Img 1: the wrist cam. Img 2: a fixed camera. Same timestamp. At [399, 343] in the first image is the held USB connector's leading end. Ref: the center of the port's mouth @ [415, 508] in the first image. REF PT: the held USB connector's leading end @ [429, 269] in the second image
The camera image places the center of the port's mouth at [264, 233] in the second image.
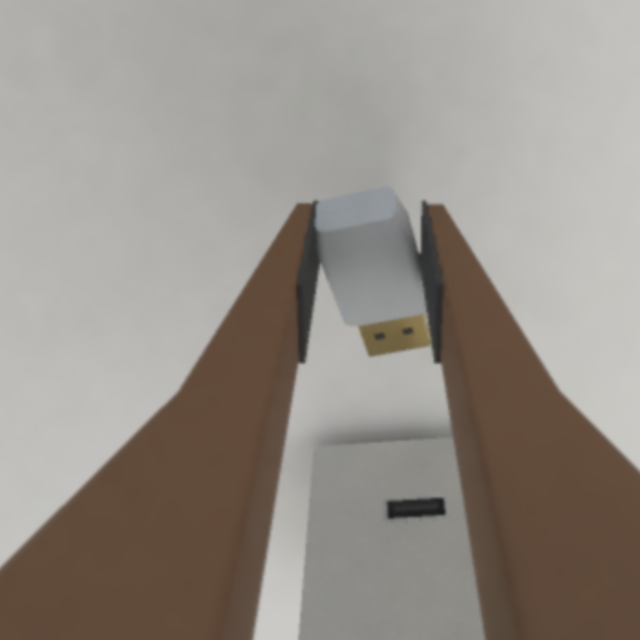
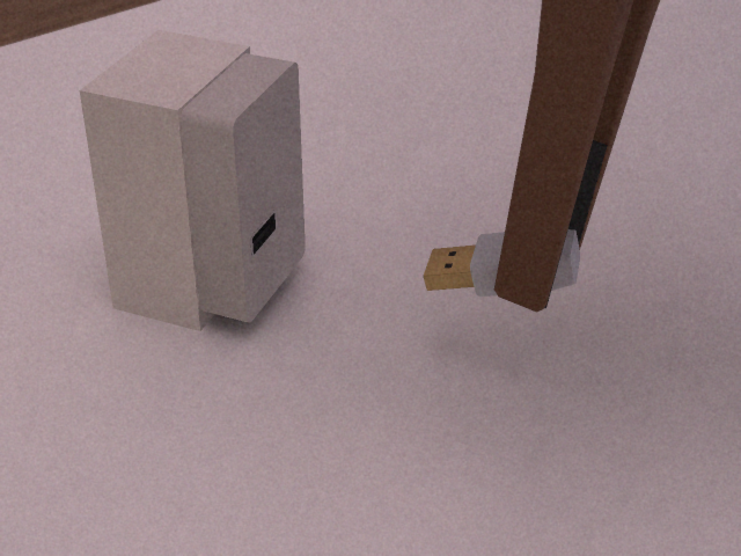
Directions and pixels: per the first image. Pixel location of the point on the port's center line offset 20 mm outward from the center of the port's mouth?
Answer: [410, 437]
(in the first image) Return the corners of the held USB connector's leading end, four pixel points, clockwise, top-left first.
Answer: [367, 339], [429, 328], [431, 346], [368, 358]
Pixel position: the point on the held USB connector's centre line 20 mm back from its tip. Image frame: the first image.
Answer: [375, 272]
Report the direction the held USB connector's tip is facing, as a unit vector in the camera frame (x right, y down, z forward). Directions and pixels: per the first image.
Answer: [0.21, 0.70, 0.68]
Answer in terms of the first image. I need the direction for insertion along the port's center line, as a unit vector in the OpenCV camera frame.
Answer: [0.07, 0.88, 0.48]
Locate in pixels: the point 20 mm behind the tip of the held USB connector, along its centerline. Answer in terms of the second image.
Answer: [511, 262]
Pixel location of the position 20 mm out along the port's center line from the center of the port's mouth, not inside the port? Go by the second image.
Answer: [337, 250]
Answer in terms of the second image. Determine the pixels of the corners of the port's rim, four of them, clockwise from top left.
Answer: [274, 211], [275, 229], [253, 255], [252, 237]
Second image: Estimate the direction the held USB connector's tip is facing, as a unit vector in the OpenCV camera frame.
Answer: [-0.94, 0.08, 0.33]
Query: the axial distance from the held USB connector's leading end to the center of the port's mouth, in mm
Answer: 43.6
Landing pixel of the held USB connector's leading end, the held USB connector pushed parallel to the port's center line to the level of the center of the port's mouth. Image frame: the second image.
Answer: [265, 231]
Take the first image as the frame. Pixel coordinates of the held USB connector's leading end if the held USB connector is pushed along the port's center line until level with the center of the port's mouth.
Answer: [411, 507]
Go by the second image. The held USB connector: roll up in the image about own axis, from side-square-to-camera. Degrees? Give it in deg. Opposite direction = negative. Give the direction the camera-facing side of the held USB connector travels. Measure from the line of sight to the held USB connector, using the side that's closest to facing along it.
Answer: -32
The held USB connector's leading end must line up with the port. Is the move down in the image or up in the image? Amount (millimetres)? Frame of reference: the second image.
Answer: 0.4 mm down
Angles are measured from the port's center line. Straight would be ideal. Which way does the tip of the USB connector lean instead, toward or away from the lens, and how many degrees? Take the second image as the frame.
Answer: Away from the lens, 2°
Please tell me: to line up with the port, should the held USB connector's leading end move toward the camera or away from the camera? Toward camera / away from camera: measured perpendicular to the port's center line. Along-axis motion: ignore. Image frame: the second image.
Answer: toward
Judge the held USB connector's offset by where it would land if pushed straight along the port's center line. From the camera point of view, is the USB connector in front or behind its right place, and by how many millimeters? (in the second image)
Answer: Behind, 0.9 mm
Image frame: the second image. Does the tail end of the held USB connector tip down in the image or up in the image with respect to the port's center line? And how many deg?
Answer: 17° up
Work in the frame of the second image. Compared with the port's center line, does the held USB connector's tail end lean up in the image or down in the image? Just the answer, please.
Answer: up
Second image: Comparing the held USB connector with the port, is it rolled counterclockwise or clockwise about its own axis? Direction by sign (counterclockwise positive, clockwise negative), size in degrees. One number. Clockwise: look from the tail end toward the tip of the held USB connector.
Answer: 0
